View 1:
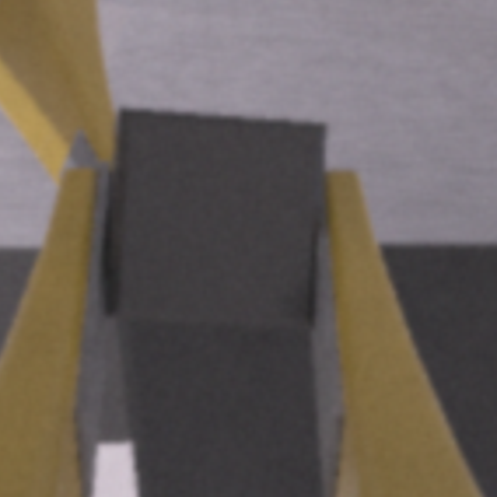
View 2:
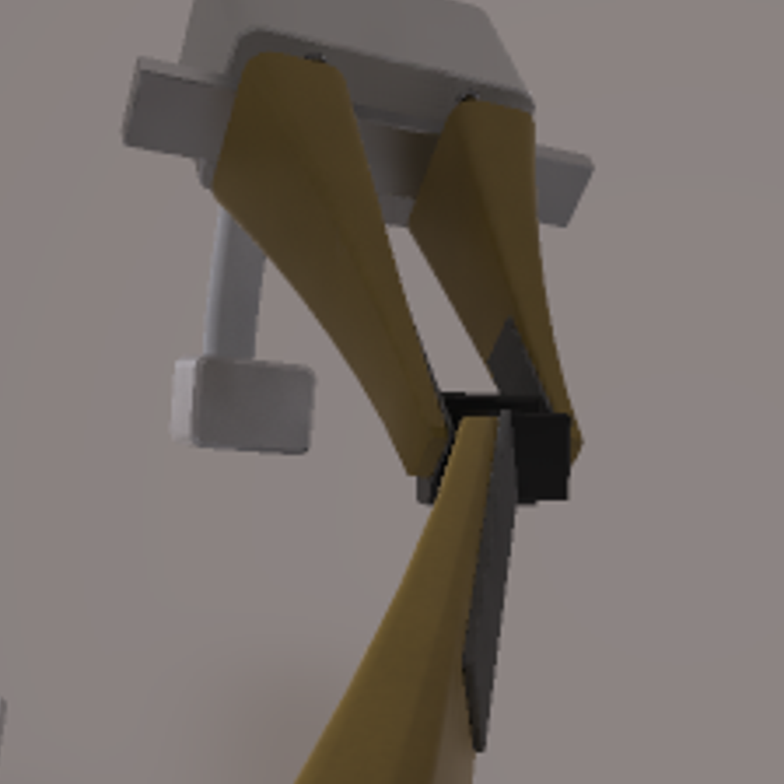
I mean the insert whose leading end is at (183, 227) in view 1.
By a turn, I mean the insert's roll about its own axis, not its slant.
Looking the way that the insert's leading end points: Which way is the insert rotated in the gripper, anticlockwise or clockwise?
Clockwise

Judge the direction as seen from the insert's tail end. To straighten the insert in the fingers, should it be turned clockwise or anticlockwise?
Anticlockwise

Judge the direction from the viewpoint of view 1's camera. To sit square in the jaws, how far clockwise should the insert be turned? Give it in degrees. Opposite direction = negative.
-3.1
